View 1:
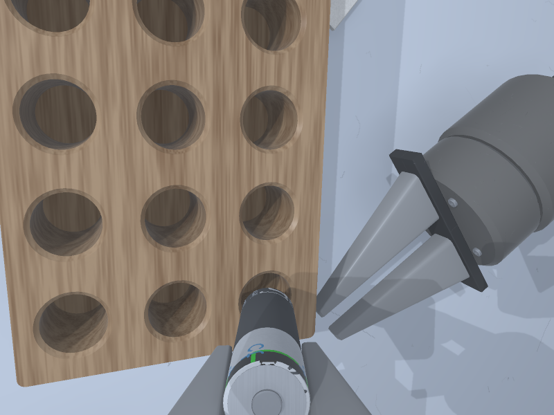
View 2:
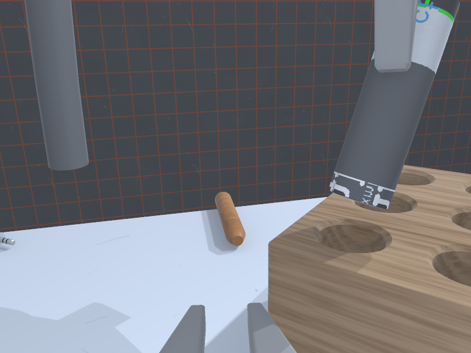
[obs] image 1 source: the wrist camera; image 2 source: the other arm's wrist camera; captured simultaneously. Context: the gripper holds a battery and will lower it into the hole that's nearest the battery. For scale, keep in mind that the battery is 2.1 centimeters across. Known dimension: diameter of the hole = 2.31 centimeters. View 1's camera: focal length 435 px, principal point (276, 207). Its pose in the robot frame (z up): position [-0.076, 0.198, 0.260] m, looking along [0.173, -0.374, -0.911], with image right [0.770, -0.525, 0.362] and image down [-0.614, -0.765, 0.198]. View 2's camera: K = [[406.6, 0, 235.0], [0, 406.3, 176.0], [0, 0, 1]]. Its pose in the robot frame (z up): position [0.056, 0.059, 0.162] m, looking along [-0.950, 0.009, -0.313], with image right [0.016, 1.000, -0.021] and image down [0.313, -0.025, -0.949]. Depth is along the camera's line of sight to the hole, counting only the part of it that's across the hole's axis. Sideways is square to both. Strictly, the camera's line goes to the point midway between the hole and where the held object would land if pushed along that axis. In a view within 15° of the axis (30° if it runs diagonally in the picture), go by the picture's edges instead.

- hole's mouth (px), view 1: (268, 300)
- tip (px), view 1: (267, 313)
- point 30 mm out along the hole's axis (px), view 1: (296, 332)
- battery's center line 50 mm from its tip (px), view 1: (267, 367)
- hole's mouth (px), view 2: (351, 234)
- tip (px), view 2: (357, 199)
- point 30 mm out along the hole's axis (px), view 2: (358, 150)
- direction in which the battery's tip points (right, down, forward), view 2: [-0.29, 0.95, 0.10]
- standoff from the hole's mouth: 11.5 mm
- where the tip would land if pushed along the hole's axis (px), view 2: (355, 229)
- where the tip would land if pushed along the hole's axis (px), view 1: (258, 301)

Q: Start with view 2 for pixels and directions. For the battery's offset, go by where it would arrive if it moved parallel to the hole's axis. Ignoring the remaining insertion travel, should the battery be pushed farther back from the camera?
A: No.

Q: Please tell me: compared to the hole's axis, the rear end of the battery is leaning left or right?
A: right

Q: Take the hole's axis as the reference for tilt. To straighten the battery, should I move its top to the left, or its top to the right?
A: Top to the left

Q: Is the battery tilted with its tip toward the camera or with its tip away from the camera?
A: It's tilted 17° with its tip toward the camera.

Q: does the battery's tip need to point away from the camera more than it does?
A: yes
